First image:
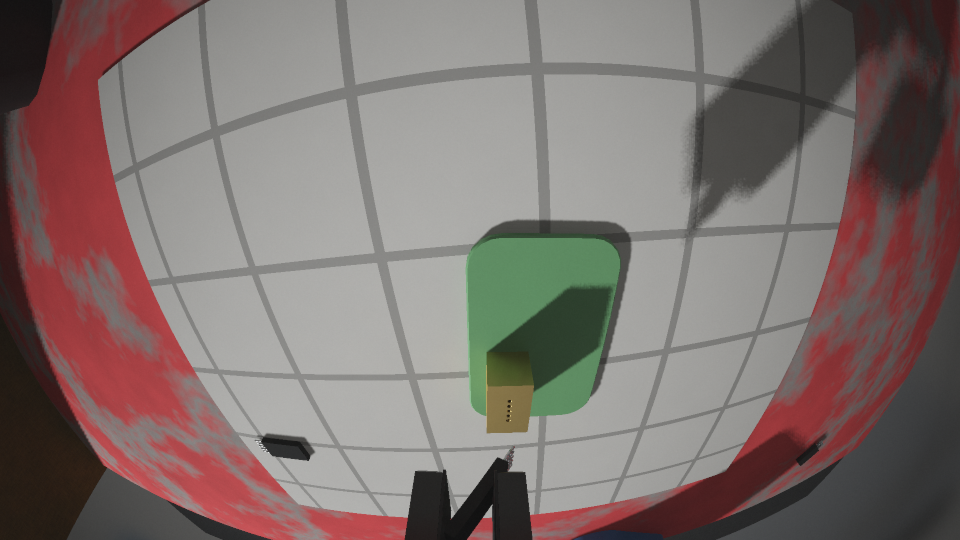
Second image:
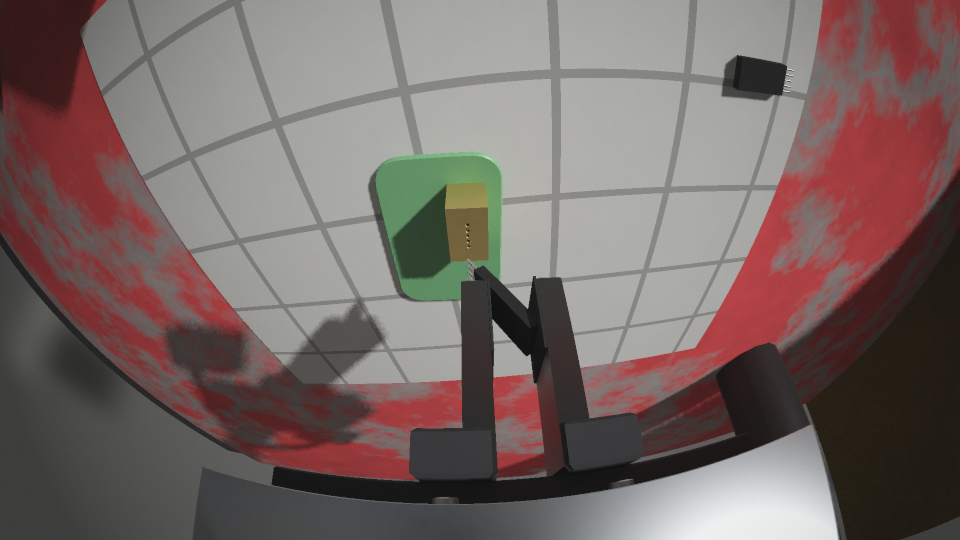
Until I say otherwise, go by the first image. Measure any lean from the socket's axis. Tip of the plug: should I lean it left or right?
Left.
